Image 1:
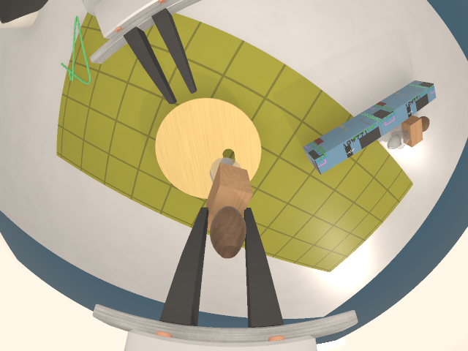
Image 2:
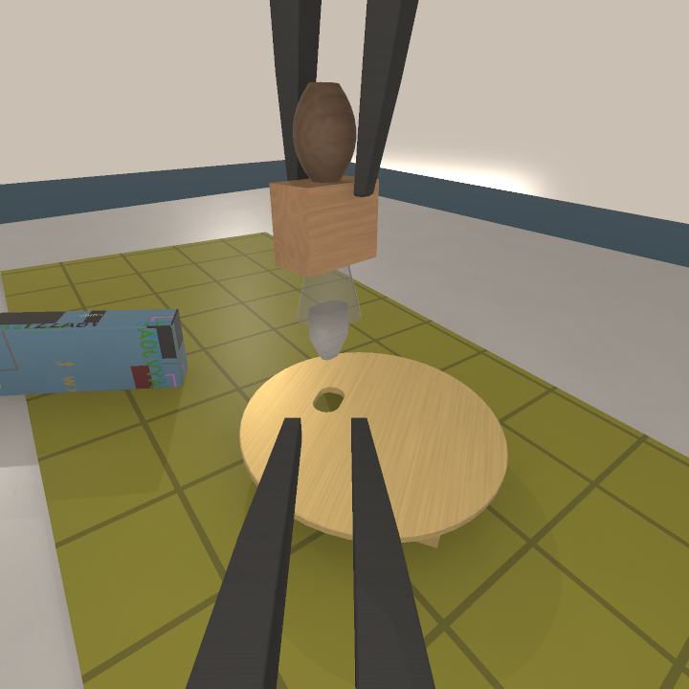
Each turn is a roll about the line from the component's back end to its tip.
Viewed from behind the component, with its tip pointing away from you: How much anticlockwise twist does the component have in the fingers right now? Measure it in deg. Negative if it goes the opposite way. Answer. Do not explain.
-19

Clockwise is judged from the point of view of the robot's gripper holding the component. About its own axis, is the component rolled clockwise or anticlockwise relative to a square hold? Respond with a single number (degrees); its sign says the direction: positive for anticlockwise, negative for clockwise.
-19

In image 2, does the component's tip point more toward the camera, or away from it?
away

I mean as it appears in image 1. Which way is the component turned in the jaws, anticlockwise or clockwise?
clockwise

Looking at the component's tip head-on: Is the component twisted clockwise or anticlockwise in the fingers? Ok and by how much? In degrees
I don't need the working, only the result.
anticlockwise, 19°
